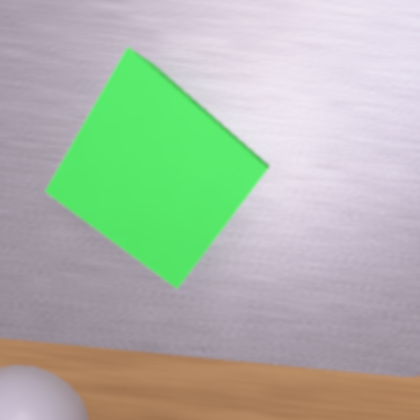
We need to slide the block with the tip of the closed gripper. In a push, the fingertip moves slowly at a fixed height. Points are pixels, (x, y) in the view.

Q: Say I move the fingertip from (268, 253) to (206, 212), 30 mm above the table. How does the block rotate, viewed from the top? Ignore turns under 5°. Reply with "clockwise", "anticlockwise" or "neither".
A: neither
